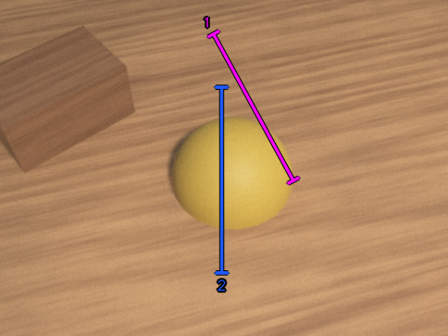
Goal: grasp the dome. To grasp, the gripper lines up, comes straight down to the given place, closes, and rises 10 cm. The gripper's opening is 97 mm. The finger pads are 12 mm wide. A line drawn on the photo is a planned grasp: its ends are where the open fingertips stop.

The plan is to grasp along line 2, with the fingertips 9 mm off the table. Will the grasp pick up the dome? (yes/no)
yes
